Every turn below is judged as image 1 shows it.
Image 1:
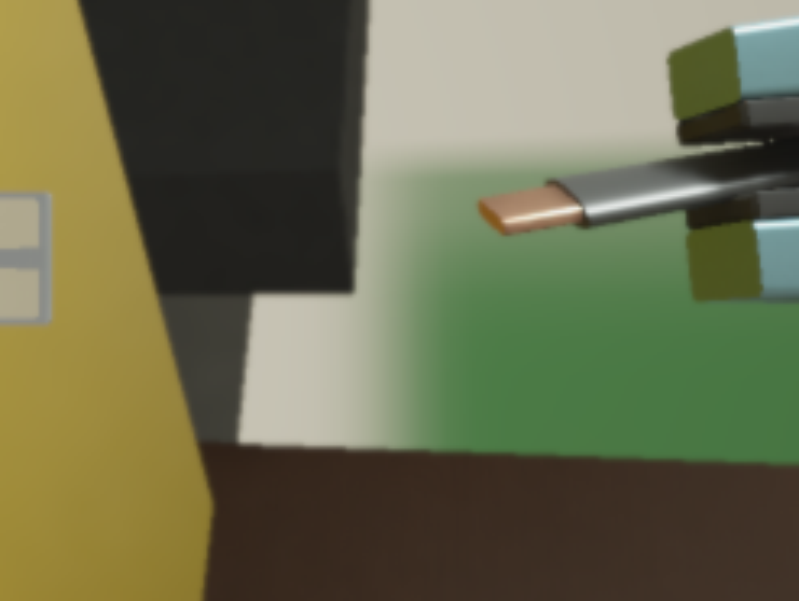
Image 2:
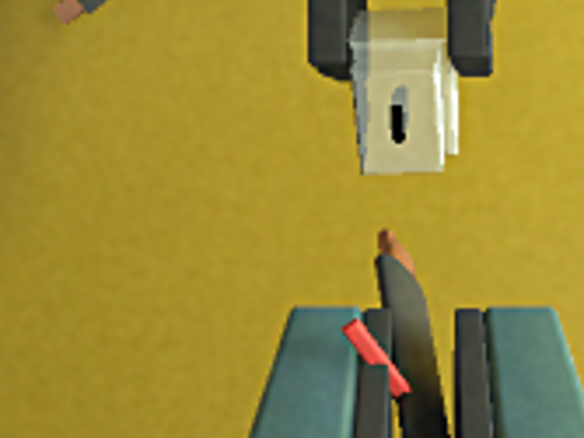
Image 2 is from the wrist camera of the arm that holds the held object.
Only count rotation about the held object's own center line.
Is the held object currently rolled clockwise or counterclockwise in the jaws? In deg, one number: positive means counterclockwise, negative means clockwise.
-31

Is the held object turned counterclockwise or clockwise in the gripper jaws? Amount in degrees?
31 deg clockwise

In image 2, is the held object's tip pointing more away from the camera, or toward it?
away
